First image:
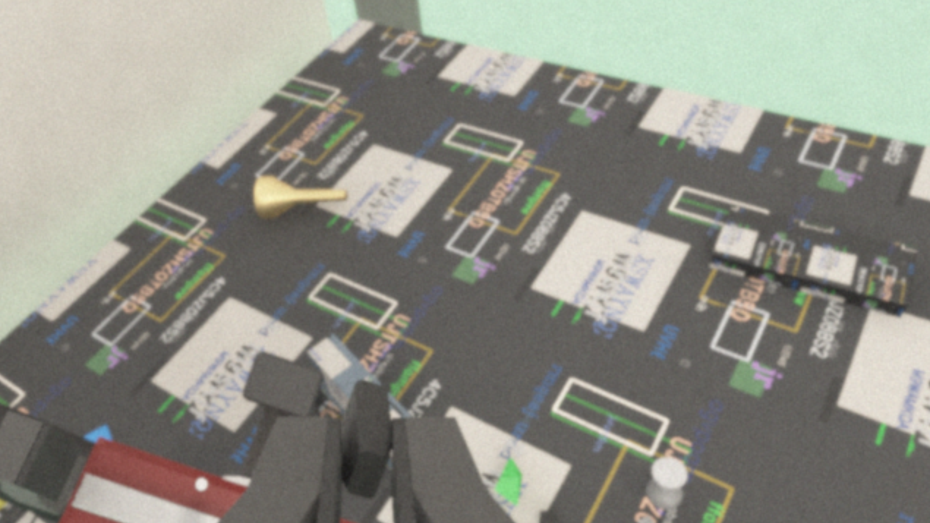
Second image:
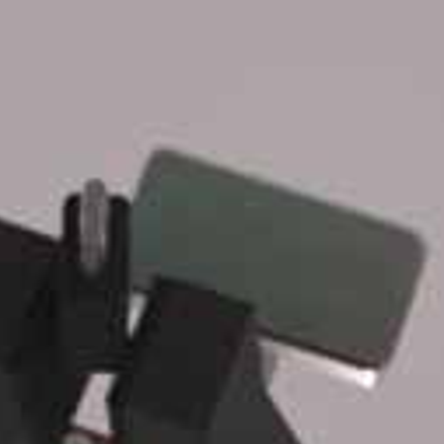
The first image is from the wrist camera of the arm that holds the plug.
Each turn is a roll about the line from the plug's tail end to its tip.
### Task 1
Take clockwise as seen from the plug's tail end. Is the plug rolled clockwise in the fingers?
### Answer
Yes
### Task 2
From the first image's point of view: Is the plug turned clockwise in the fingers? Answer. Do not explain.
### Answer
Yes
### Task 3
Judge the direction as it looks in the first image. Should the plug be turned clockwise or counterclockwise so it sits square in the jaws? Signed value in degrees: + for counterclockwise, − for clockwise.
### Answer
+19
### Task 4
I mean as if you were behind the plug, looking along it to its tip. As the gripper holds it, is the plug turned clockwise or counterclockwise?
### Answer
Clockwise
